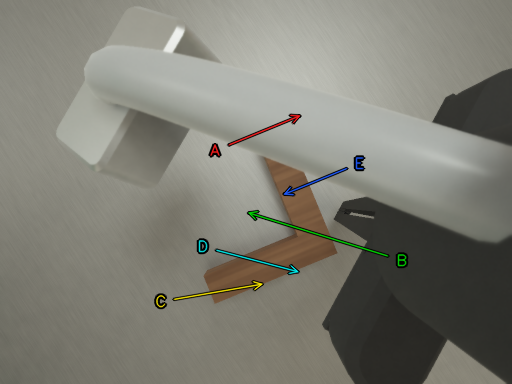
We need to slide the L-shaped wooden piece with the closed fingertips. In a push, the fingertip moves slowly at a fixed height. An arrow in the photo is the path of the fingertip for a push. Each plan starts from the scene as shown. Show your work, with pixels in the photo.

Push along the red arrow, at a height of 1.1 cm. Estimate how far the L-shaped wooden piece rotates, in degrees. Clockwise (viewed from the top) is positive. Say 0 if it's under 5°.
Center of mass: (278, 221)
Path: (228, 144) to (299, 116)
Looking along the push, its line passes 6.3 cm left of the center of mass.
Pushing on the left turns it clockwise.
Answer: 22

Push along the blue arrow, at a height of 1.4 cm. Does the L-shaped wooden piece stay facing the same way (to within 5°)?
Center of mass: (278, 221)
Path: (346, 168) to (284, 194)
Looking along the push, its line passes 1.6 cm right of the center of mass.
Pushing on the right turns it counterclockwise.
Answer: No.

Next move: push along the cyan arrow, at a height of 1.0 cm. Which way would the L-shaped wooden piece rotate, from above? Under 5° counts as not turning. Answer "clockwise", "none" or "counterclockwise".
Center of mass: (278, 221)
Path: (216, 250) to (297, 271)
Looking along the push, its line passes 3.0 cm right of the center of mass.
Pushing on the right turns it counterclockwise.
Answer: counterclockwise
